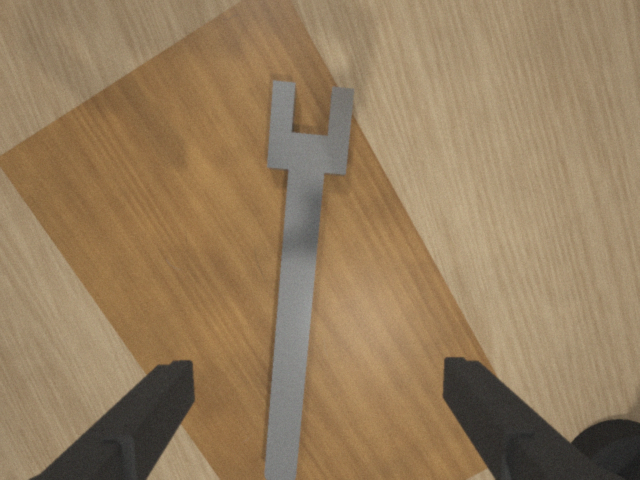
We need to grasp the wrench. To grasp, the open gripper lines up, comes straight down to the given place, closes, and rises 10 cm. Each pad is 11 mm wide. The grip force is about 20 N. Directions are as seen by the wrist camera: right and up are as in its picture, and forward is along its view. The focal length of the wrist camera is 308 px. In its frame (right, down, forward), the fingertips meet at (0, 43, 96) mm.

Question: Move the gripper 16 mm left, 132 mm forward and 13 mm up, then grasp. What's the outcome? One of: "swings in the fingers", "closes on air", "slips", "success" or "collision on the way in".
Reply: success

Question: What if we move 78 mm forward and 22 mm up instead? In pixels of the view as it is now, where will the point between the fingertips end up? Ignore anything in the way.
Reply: (319, 277)

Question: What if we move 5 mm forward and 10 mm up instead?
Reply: (319, 340)

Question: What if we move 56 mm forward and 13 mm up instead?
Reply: (319, 300)

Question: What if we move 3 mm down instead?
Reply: (318, 389)

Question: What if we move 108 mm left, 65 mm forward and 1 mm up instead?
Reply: (111, 320)

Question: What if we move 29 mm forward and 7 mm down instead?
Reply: (319, 364)

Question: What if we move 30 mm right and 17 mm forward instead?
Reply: (401, 358)

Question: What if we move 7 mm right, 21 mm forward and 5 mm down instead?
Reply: (336, 367)
